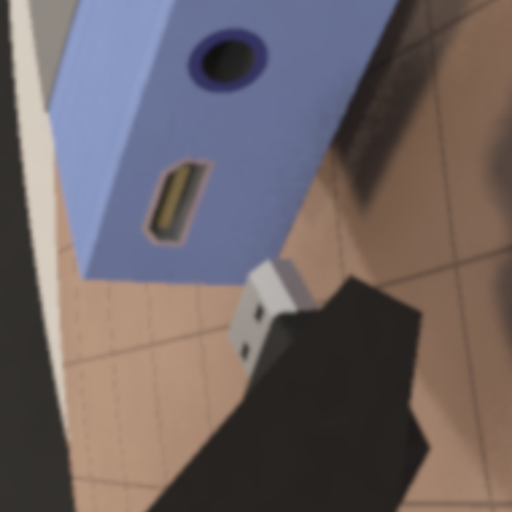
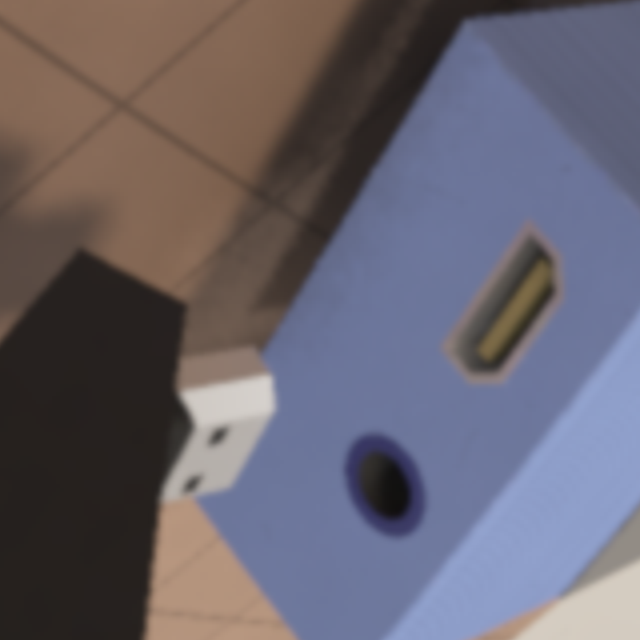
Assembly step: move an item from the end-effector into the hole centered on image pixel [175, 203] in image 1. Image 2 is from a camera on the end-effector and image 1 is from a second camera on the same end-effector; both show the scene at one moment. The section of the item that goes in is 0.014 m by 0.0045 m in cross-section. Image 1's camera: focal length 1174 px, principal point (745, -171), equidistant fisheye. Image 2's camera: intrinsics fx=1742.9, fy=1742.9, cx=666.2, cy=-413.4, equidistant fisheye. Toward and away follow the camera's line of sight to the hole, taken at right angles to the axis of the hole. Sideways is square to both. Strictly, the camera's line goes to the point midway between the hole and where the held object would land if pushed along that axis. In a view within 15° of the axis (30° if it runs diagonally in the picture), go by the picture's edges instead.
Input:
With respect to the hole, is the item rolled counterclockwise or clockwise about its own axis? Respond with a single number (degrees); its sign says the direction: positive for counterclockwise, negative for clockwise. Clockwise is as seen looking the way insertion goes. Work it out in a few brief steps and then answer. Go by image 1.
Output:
Across its tip, its midline runs from (236, 303) to (272, 301)
Matched to the hole, that would run from (236, 303) to (272, 301)
So it's rolled about 0°
Answer: 0
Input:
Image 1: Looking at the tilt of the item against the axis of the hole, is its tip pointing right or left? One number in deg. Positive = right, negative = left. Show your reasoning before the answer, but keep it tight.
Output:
Tip at (254, 302)
10 mm back along its center line: (292, 371)
If it were straight, that would be at (282, 375)
The difference has a component of 10.7 px right
At about 9.3 px/mm, that's 10.7 / 9.3 = 1.2 mm
Its tail end leans asin(1.2 / 10) = 7° that way, so its tip points left
Answer: -7
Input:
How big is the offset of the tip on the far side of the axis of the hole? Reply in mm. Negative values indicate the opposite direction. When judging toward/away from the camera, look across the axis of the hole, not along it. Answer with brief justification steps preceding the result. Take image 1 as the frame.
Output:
Image 1: tip at (254, 302), hole at (175, 203)
Image 2: tip at (239, 426), hole at (507, 313)
Let g be the gap along the axis, d the offset away from image 1's camera, and s the offset to the right in image 1
s ≈ 5.3 mm
In image 1 it looks 12.7 mm out along the axis: 0.75 g + 0.66 d - 0.02 s = 12.7
In image 2 it looks 21.5 mm out along the axis: 0.68 g - 0.39 d + 0.62 s = 21.5
Solving: g = 23.0 mm, d = -6.7 mm
Answer: -6.7
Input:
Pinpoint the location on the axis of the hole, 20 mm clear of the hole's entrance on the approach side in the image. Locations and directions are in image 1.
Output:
(215, 328)
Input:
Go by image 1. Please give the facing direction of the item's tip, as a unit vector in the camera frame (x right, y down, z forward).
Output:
[-0.63, -0.47, 0.62]
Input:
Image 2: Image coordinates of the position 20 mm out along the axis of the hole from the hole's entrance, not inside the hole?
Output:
(325, 366)
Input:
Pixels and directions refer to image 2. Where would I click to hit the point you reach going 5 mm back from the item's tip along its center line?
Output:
(181, 438)
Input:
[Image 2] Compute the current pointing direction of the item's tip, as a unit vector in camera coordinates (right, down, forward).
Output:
[0.67, 0.12, 0.73]
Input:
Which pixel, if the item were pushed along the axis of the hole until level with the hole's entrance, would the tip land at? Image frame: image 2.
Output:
(449, 364)
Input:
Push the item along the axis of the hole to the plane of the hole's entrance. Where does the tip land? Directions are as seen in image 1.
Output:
(204, 157)
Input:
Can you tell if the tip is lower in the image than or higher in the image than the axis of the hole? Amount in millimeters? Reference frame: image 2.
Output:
2.6 mm lower
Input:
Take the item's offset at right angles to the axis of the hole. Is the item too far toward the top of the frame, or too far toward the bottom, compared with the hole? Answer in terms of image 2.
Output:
Too far toward the bottom
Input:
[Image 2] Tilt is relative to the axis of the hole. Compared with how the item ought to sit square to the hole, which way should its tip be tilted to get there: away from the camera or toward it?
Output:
Away from the camera
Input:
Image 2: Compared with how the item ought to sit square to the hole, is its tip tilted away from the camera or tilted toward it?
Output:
Toward it
